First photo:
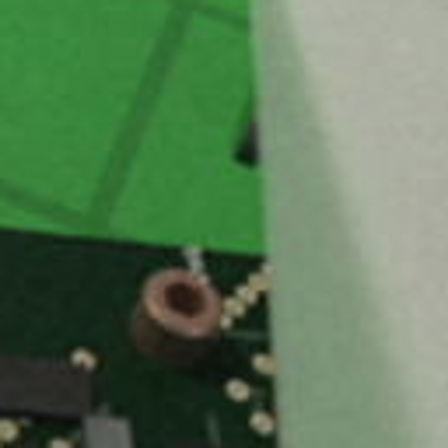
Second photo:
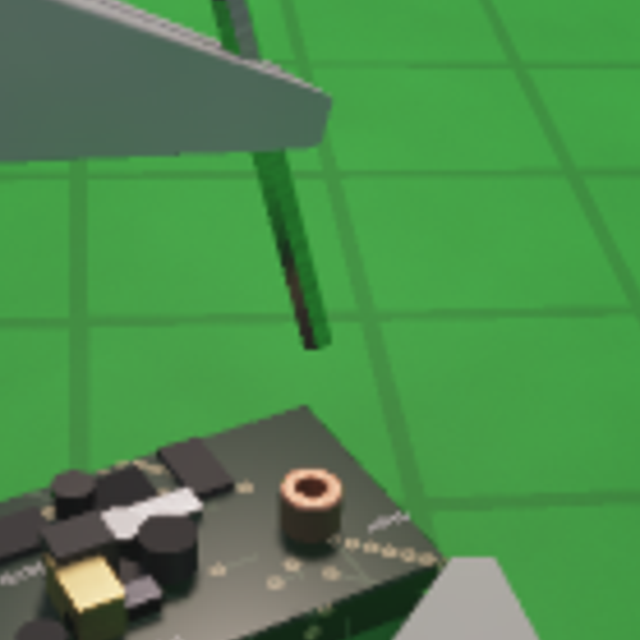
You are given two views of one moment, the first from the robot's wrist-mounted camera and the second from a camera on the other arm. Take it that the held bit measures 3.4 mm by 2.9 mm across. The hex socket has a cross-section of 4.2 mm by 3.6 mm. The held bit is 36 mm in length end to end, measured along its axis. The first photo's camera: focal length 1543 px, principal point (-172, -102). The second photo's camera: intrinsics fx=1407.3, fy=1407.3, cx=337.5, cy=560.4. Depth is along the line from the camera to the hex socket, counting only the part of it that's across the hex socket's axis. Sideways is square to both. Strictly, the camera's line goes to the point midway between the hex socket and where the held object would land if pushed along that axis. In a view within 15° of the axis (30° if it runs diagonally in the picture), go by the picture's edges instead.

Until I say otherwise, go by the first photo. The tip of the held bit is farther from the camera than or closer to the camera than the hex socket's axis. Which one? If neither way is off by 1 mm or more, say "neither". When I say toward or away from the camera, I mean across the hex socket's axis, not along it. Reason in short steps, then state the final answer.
The first photo: tip at (248, 152), hex socket at (185, 299)
The second photo: tip at (318, 342), hex socket at (312, 487)
Let g be the gap along the axis, d the offset away from the first photo's camera, and s the offset to the right in the first photo
s ≈ -0.4 mm
In the first photo it looks 12.7 mm out along the axis: 0.68 g + 0.73 d = 12.7
In the second photo it looks -0.4 mm across the axis (right is positive): 1.0 d + 0.08 s = -0.4
Solving: g = 19.1 mm, d = -0.4 mm
Answer: neither
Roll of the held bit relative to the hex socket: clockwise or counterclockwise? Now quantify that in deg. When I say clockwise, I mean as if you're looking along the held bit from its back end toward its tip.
Can't tell exactly from this view: probably between 13° clockwise and 16° counterclockwise. I'd look again from closer, or from another side.
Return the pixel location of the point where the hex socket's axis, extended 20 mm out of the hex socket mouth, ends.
(258, 143)
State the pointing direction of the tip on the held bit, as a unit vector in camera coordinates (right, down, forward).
[-0.01, 0.63, 0.78]
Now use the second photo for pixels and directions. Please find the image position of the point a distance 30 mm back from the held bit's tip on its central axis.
(245, 61)
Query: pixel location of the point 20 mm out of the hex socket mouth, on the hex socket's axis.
(322, 336)
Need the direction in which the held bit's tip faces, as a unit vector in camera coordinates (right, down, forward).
[0.20, 0.70, 0.68]
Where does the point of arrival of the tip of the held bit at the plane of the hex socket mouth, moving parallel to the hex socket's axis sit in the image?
(308, 485)
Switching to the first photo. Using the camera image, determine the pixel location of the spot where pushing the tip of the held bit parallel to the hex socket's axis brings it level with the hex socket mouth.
(180, 300)
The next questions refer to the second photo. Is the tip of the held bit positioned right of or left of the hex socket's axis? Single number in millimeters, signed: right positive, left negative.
-0.4
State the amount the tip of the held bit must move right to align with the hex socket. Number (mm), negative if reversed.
+0.4
